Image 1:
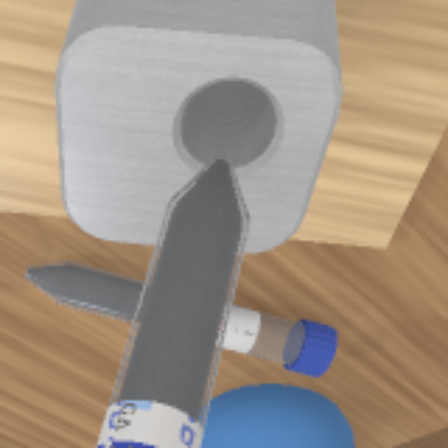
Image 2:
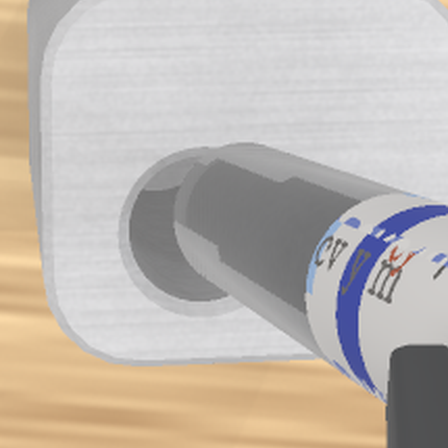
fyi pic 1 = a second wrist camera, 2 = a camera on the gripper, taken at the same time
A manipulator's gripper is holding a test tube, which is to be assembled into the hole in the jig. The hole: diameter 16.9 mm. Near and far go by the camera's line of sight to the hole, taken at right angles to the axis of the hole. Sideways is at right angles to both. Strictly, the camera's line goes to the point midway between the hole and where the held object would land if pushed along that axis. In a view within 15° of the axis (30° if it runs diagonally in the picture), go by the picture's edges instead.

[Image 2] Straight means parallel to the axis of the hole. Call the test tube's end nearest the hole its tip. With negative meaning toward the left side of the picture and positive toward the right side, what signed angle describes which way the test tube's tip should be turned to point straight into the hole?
+10°
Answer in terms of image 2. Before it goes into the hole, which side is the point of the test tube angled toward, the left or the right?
It's angled toward the left.
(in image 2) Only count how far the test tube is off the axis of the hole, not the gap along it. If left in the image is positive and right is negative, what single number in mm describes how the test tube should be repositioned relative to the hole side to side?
+2.2 mm
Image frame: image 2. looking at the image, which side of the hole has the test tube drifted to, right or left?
right
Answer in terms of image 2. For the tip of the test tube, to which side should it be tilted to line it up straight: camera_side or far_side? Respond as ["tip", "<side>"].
["tip", "camera_side"]
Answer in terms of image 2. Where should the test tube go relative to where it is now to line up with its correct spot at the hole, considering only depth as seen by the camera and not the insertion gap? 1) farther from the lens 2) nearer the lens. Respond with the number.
1
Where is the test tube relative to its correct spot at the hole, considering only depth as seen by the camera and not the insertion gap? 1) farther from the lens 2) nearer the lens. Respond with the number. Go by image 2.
2
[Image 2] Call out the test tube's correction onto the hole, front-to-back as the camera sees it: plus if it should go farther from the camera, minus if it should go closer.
+4.0 mm
